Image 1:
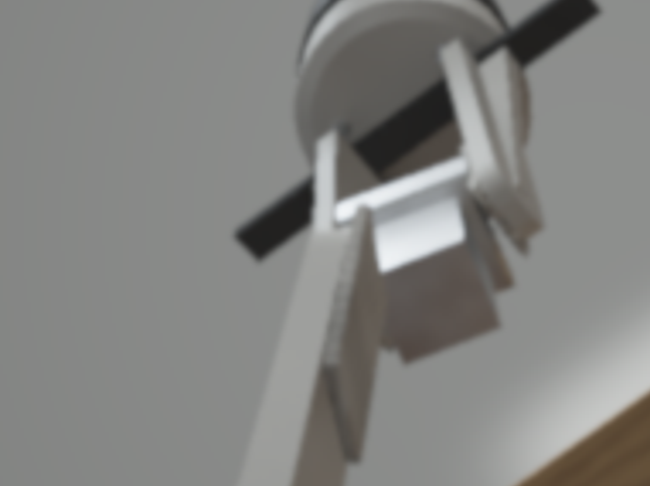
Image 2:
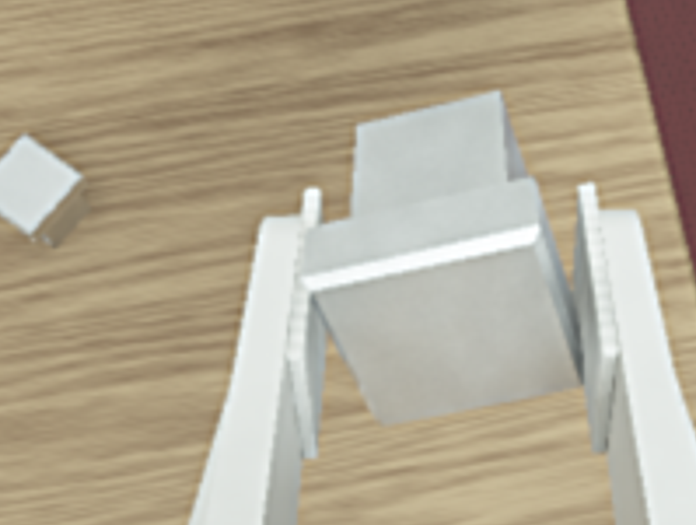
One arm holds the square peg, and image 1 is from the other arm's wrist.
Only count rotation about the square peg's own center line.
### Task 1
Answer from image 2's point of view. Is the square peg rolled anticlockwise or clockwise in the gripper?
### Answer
Anticlockwise
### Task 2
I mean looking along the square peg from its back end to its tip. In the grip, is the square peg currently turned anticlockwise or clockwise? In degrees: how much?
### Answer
Anticlockwise, 16 degrees
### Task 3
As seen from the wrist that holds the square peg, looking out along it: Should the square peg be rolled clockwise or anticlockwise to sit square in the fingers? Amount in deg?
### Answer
Clockwise, 16 degrees
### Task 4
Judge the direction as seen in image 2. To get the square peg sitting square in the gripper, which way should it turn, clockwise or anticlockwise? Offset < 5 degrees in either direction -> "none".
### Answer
Clockwise
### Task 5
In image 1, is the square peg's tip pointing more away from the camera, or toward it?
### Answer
Toward
